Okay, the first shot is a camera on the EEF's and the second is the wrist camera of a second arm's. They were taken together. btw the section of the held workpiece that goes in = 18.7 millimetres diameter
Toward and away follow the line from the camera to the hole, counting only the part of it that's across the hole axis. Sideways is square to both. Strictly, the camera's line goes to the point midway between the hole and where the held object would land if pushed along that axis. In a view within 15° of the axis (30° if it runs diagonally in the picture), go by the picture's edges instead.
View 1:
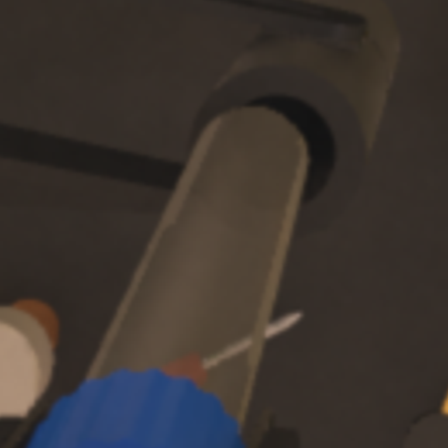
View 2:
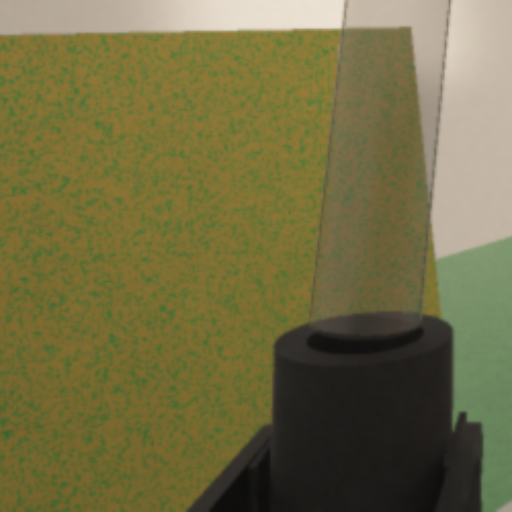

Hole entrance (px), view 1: (277, 153)
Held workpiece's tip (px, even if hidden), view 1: (252, 158)
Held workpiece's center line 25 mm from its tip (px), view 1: (227, 228)
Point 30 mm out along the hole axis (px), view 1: (242, 220)
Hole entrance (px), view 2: (366, 335)
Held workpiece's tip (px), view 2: (364, 327)
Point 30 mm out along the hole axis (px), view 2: (369, 161)
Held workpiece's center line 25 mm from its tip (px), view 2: (380, 177)
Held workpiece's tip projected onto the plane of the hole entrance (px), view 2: (364, 342)
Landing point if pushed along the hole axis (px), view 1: (255, 153)

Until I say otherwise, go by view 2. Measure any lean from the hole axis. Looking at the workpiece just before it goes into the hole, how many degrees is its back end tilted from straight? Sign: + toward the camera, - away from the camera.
-1.9°

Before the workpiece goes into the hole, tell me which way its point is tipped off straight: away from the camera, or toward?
Toward

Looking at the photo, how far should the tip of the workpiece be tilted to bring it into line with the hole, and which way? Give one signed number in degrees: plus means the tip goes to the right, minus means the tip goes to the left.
5.1°

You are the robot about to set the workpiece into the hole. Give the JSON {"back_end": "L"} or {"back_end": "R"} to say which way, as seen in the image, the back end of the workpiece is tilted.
{"back_end": "R"}

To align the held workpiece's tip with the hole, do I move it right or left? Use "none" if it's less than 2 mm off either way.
none

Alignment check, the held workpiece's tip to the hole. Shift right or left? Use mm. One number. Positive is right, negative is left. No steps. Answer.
+0.3

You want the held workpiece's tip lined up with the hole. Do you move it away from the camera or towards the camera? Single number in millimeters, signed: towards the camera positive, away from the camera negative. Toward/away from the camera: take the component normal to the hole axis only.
-3.7
